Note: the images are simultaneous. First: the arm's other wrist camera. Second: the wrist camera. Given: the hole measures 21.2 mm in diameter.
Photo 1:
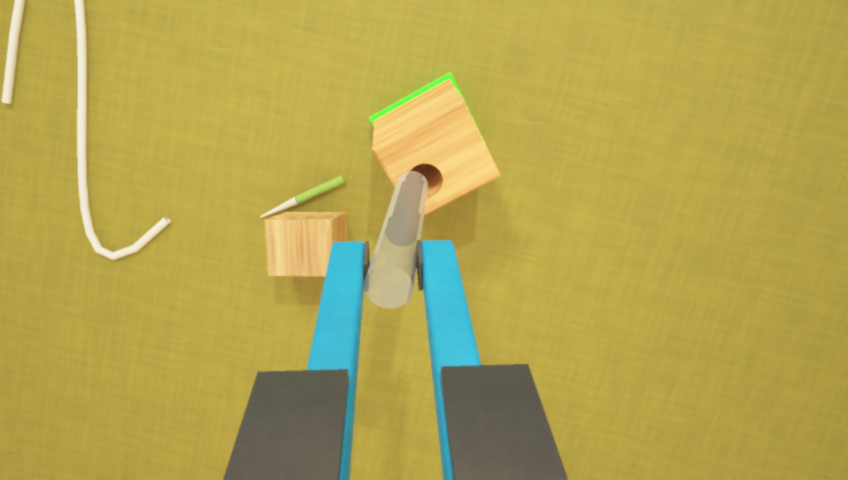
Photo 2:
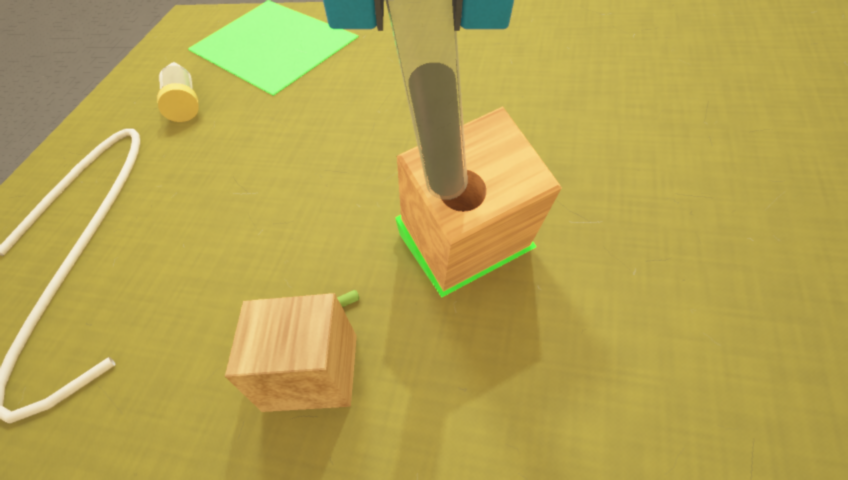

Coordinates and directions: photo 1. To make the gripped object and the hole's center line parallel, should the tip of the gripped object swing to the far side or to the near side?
Near side

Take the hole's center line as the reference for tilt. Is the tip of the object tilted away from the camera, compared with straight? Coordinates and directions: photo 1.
Yes

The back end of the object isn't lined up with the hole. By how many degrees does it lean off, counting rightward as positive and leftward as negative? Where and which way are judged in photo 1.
-7°
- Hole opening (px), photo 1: (424, 181)
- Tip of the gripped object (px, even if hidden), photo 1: (412, 185)
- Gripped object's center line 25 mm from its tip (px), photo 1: (408, 201)
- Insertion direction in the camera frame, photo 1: [-0.06, -0.44, 0.90]
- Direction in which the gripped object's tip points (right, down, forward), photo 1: [0.06, -0.41, 0.91]
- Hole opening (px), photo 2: (462, 190)
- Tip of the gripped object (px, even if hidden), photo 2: (446, 182)
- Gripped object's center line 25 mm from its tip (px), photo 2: (442, 149)
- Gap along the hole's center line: 7 mm
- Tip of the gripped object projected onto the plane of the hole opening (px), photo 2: (445, 190)
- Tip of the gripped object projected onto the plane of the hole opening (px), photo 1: (411, 181)
